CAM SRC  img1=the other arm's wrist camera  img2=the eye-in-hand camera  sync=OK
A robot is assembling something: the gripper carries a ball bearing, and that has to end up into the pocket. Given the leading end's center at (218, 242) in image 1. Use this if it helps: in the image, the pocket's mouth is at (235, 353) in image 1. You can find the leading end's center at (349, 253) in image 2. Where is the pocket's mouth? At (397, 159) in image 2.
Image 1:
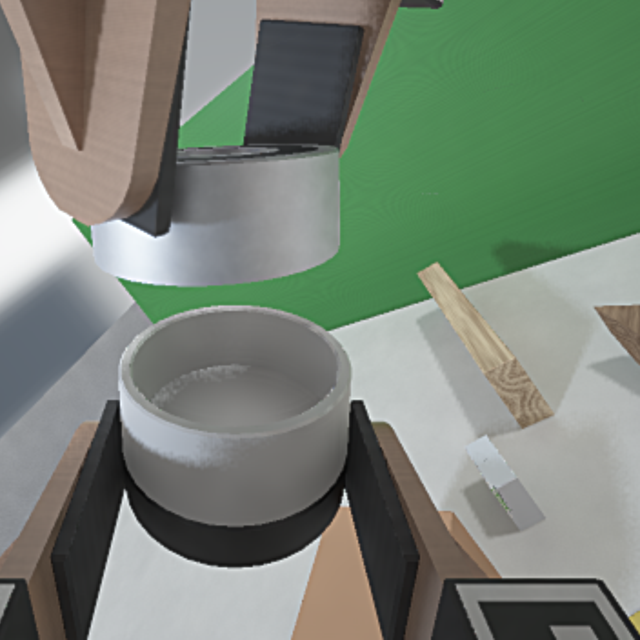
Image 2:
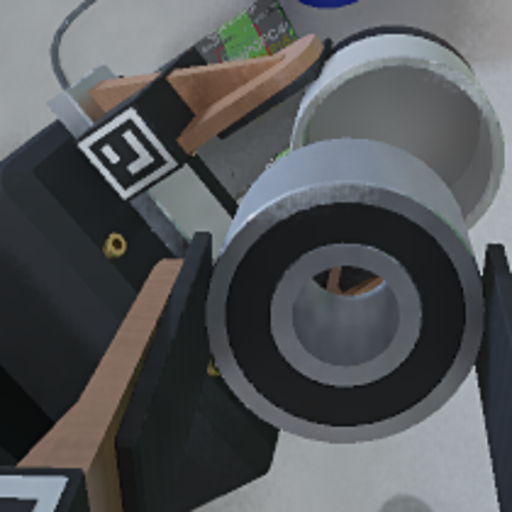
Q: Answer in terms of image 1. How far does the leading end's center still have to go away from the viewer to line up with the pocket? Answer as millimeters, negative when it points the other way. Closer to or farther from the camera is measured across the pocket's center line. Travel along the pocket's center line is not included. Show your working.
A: Image 1: leading end at (218, 242), pocket at (235, 353)
Image 2: leading end at (349, 253), pocket at (397, 159)
Let g be the gap along the axis, d the offset away from image 1's camera, and s the offset to the right in image 1
s ≈ -2.9 mm
In image 1 it looks 16.5 mm out along the axis: 0.86 g + 0.51 d + 0.01 s = 16.5
In image 2 it looks -9.1 mm across the axis (right is positive): 0.86 d + 0.5 s = -9.1
Solving: g = 24.5 mm, d = -8.9 mm
=> 8.9

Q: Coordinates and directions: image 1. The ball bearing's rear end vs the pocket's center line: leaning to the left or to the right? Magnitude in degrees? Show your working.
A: Leading end at (218, 242)
10 mm back along its center line: (214, 179)
If it were straight, that would be at (217, 180)
The difference has a component of 2.9 px to the left
At about 6.51 px/mm, that's 2.9 / 6.51 = 0.4 mm
Its rear end leans asin(0.4 / 10) = 2° that way, so its leading end points to the right
=> Left, 2 degrees

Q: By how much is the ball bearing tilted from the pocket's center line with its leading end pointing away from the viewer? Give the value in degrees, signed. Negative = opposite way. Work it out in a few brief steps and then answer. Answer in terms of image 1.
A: If it were straight, the ball bearing would be seen about 73° from end-on
It's seen about 75° from end-on
Its rear end leans 75 - 73 = 2° away from the viewer, so its leading end points toward the viewer
=> -2
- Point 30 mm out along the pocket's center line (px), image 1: (235, 198)
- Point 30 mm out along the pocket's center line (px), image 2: (408, 257)
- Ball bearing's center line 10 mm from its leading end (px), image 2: (347, 295)
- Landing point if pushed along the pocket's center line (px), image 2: (352, 174)
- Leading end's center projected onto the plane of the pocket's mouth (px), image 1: (219, 382)
